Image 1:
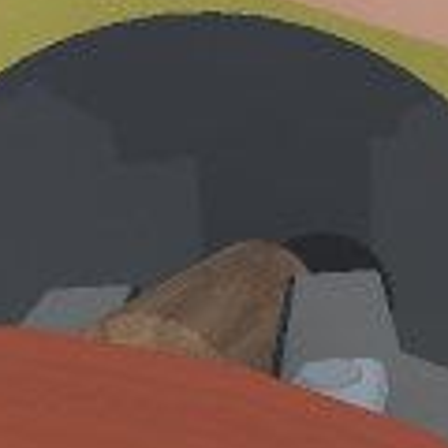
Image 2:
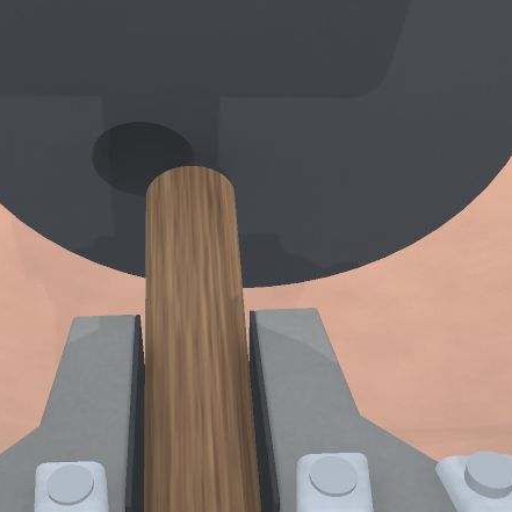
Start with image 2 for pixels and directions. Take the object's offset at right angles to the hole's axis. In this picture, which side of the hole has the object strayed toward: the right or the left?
It has strayed toward the right.

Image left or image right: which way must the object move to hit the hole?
Image left

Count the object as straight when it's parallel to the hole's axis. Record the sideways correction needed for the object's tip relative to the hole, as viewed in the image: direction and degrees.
Right, 4°

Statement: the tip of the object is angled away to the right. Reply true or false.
false
